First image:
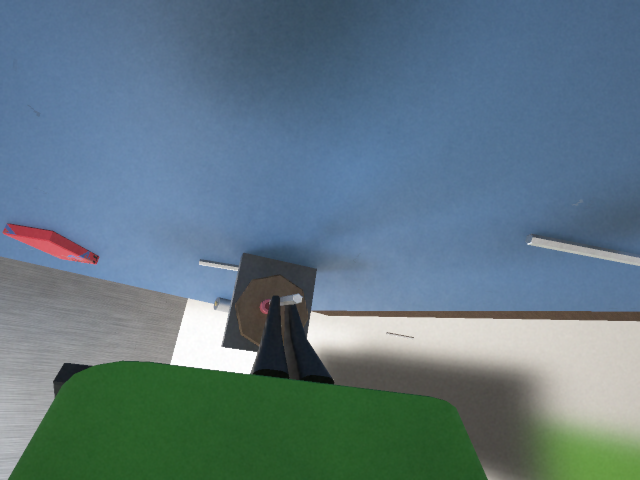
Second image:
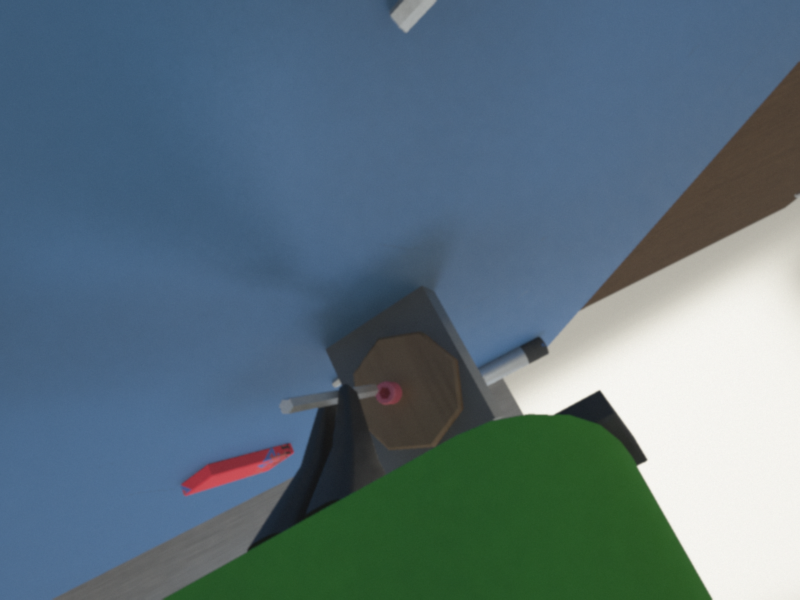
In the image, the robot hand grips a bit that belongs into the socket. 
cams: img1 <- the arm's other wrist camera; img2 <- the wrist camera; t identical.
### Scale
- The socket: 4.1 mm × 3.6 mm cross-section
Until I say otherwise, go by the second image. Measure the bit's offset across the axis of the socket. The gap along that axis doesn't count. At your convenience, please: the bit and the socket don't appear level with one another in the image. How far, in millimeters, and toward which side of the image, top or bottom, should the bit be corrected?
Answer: Toward the bottom, 1.0 mm
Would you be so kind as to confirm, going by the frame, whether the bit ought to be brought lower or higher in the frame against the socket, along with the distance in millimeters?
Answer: Lower, 1.0 mm
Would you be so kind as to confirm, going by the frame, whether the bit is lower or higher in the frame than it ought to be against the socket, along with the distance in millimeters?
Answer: Higher, 1.0 mm
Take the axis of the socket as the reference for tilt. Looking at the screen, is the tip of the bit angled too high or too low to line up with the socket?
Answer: Too high
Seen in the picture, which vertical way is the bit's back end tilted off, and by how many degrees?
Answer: Down, 3.7°
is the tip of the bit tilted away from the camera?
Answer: yes
